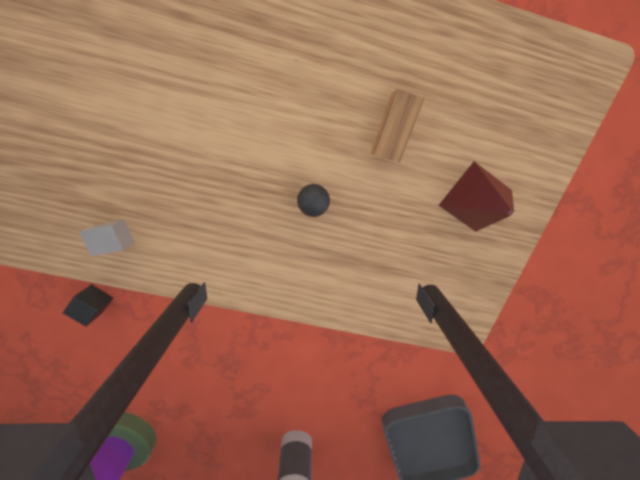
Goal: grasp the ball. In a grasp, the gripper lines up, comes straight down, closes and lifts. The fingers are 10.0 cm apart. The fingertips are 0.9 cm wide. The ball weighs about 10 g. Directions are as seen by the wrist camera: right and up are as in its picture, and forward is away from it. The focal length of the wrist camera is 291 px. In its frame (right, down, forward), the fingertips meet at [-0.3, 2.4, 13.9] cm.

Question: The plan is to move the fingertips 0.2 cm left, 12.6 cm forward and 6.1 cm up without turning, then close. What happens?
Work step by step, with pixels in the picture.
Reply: Open fingertips: [259, 198] and [369, 199]
Their height above the table: 2.8 cm
Way in: clear.
The fingers overlap it by 0.4 cm from their tips.
They meet a corner or a slope.
That's too steep for friction to hold.
Answer: It slips out of the fingers as they lift.

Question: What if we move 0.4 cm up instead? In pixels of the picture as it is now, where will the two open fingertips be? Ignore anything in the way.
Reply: [206, 281] and [416, 283]

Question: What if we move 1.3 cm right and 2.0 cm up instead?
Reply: [233, 247] and [443, 249]

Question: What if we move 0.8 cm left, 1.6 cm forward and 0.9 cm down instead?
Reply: [202, 301] and [391, 302]

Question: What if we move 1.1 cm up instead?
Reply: [206, 266] and [416, 267]
